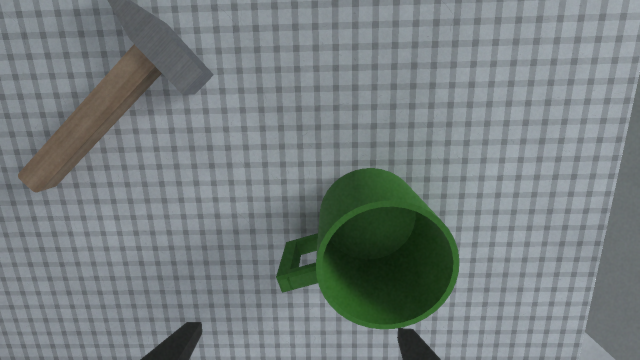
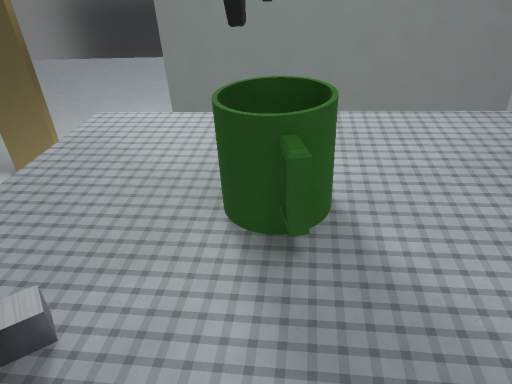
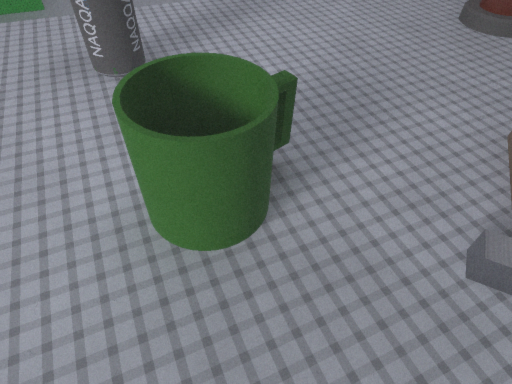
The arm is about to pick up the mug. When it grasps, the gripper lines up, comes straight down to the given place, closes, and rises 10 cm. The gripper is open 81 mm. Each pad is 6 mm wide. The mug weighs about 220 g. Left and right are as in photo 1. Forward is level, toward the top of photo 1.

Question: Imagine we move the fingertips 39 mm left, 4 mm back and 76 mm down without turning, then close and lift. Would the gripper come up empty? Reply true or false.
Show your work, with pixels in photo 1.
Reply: Open fingertips: (189, 250) and (312, 253)
Their height above the table: 64 mm
Way in: a finger hits the mug at (316, 266).
Answer: true

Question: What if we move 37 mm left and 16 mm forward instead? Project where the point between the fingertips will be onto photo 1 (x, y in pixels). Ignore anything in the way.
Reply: (207, 295)

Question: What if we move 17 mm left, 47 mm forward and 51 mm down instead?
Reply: (274, 186)

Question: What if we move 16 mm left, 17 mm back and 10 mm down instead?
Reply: (266, 344)

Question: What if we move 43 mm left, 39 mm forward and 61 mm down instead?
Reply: (232, 195)

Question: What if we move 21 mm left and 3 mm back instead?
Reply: (249, 334)

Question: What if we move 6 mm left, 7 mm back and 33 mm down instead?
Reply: (292, 297)

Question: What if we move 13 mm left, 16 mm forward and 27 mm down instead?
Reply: (277, 261)
